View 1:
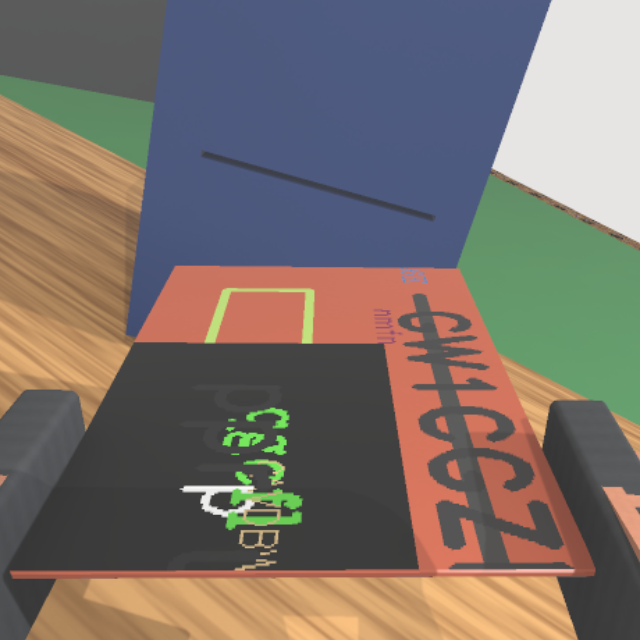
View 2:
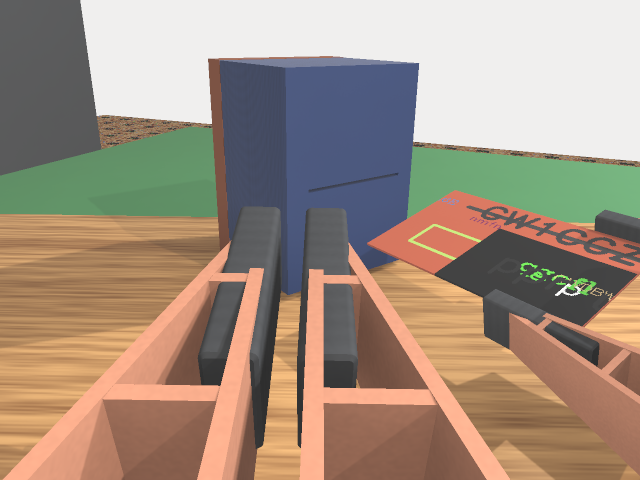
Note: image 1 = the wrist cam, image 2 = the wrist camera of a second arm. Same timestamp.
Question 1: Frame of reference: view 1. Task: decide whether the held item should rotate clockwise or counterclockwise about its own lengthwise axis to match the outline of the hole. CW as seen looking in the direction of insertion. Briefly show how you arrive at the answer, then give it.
Across its tip, its midline runs from (183, 267) to (451, 270)
Matched to the hole, that would run from (184, 234) to (444, 301)
So it's rolled about 14° counterclockwise
Answer: Clockwise
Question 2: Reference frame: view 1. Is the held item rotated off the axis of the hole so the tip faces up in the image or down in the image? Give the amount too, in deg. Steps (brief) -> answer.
Tip at (318, 268)
50 mm back along its center line: (313, 391)
If it were straight, that would be at (307, 390)
The difference has a component of 1.8 px down in the image
At about 6.65 px/mm, that's 1.8 / 6.65 = 0.3 mm
Its rear end leans asin(0.3 / 50) = 0° that way
Answer: 0°
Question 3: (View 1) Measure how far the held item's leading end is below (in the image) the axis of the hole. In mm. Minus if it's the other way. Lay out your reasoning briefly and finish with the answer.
Tip at (318, 268), hole at (320, 187)
Gap along the axis ≈ 35.5 mm
Pushed straight in, it lands at (322, 219)
Its miss has a component of 32.5 px down in the image
Scale that way ≈ 4.45 px/mm
Offset = 32.5 / 4.45 = 7.3 mm
Answer: 7.3
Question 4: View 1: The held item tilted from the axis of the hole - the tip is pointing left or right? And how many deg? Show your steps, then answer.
Tip at (318, 268)
50 mm back along its center line: (313, 391)
If it were straight, that would be at (307, 390)
The difference has a component of 6.6 px right
At about 7.49 px/mm, that's 6.6 / 7.49 = 0.9 mm
Its rear end leans asin(0.9 / 50) = 1° that way, so its tip points left
Answer: Left, 1°
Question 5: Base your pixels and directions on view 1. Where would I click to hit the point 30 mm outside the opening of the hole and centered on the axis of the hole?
(316, 222)
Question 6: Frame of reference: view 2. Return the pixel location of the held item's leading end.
(413, 215)
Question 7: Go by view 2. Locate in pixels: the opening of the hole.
(356, 182)
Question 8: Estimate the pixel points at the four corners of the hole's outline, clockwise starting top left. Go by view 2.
(310, 189), (397, 172), (396, 175), (310, 192)
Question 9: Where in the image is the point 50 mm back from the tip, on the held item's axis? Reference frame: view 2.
(517, 253)
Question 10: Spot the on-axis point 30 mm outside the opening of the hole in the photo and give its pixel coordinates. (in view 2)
(401, 197)
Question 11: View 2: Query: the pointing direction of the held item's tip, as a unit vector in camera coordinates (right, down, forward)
[-0.61, -0.30, 0.73]
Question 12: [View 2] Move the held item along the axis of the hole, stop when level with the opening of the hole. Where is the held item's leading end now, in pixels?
(359, 195)
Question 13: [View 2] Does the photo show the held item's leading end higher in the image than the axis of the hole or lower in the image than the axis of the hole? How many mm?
Lower, 5.5 mm
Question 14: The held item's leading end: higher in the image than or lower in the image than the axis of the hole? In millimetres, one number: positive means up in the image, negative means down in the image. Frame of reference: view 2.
-5.5
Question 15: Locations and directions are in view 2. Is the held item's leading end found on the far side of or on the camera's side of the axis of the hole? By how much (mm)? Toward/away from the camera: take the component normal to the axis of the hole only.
Far side, 4.8 mm
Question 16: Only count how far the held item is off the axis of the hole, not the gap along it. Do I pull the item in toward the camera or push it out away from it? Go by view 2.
Pull it in toward the camera, 4.8 mm.
